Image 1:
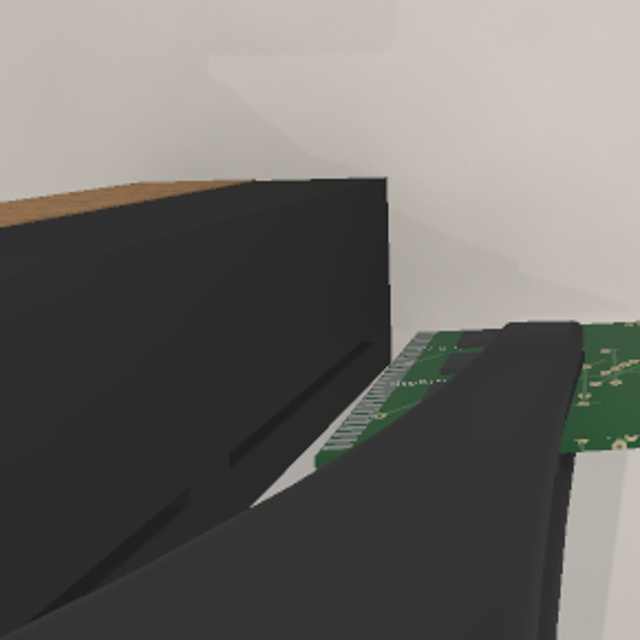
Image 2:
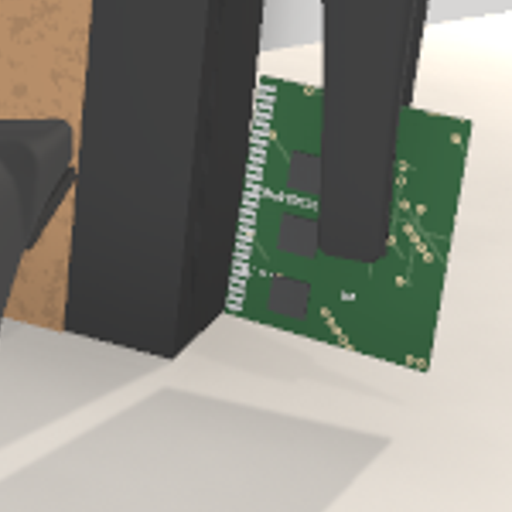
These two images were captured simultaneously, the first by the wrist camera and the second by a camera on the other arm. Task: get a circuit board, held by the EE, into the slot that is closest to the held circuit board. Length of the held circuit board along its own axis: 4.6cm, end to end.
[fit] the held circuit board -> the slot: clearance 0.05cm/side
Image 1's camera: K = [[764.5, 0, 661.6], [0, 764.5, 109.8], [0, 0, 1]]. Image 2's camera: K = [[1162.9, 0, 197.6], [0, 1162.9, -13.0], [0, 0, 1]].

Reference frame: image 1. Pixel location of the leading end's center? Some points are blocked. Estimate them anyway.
(376, 385)

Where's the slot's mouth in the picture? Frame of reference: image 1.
(319, 385)

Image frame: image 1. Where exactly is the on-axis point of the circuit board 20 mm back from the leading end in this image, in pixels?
(501, 378)

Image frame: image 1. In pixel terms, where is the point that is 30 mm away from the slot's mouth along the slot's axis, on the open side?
(504, 378)

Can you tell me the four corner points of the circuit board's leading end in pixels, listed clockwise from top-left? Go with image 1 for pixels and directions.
(415, 333), (415, 341), (315, 466), (315, 453)

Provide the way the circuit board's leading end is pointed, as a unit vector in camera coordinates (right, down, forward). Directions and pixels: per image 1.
[-1.00, 0.03, -0.08]

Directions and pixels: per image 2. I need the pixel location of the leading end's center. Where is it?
(242, 195)

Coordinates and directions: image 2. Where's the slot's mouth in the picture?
(202, 191)

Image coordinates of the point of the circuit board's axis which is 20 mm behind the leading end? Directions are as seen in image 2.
(329, 217)

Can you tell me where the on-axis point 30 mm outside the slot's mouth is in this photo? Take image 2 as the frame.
(331, 219)

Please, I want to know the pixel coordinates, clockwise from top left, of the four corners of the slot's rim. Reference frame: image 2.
(212, 71), (216, 69), (192, 308), (187, 312)

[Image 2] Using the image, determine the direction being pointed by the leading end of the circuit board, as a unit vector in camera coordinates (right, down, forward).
[-0.92, -0.18, 0.35]

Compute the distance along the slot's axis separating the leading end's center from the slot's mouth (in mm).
10

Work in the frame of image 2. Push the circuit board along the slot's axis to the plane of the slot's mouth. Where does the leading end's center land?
(202, 186)

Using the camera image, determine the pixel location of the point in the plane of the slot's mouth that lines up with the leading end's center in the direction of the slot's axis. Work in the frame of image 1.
(316, 388)

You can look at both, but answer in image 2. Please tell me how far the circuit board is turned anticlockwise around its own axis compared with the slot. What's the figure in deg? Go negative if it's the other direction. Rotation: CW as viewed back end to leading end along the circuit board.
0

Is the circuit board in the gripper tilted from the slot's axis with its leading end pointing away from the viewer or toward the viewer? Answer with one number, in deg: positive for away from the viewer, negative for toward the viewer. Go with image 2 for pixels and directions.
-1

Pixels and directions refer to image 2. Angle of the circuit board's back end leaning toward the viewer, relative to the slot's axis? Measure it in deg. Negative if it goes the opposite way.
-1

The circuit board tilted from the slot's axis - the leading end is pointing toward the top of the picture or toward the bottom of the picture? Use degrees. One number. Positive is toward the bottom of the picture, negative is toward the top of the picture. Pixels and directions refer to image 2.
-3

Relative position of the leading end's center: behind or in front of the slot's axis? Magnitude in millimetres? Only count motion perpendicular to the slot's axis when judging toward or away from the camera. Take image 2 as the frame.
0 mm

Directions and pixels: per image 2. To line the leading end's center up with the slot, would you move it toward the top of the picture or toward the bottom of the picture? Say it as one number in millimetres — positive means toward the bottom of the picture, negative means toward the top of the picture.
1

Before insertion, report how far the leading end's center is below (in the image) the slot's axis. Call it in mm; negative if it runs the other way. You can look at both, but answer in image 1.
0
